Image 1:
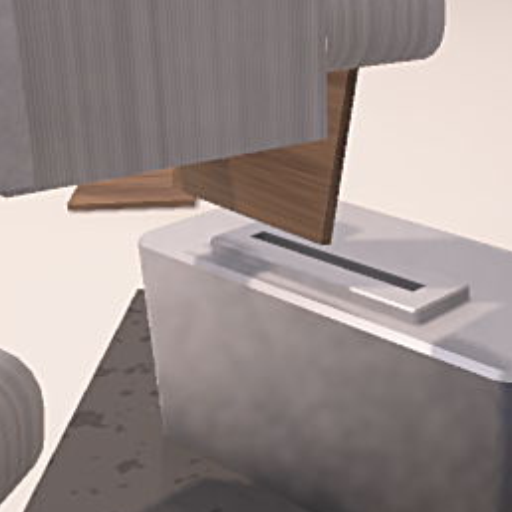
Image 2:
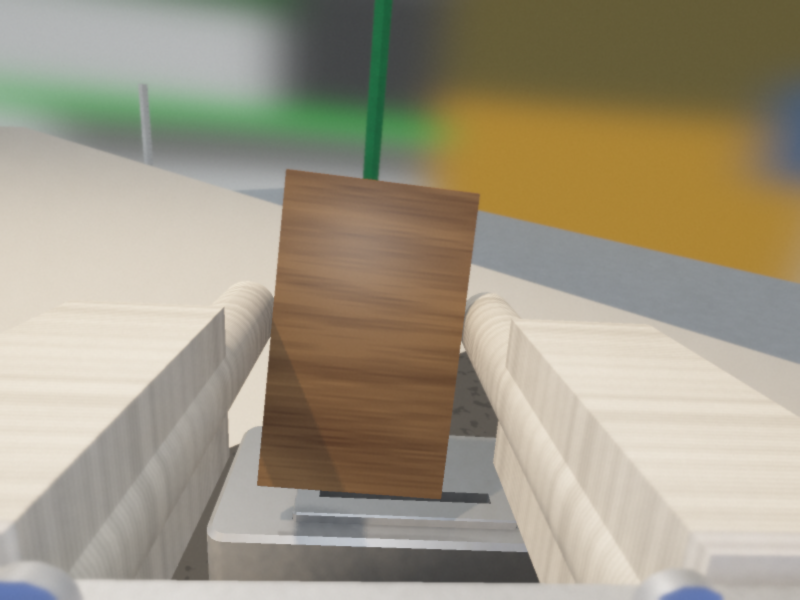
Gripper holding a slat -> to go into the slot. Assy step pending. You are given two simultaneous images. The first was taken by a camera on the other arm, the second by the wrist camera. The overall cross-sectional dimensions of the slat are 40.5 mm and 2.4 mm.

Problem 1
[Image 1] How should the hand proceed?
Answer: Tilt the slat's rear end 12° left and 8° to the near side, pivoting on its lower end. Shift the slat 14.8 mm right and 5.0 mm to the near side. Then slide it straight in.
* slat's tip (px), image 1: (246, 215)
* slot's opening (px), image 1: (333, 259)
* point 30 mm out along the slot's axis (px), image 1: (324, 91)
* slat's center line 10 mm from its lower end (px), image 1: (254, 159)
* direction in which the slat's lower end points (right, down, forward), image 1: [-0.19, 0.93, 0.31]
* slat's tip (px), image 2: (350, 490)
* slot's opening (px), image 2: (405, 495)
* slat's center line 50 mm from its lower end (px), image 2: (375, 266)
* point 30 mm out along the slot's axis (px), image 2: (419, 387)
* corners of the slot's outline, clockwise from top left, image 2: (320, 486), (488, 493), (491, 503), (319, 496)
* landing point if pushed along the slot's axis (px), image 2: (348, 517)
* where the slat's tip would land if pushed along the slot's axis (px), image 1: (250, 254)
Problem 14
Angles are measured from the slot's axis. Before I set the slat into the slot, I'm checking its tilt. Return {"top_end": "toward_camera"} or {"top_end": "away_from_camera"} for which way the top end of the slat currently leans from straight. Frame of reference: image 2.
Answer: {"top_end": "away_from_camera"}
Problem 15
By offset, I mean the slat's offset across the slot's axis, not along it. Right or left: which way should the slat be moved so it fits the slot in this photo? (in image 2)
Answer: right
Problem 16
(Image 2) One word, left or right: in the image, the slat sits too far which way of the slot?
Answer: left
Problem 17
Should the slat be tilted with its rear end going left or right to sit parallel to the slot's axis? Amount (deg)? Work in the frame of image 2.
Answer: left, 1°
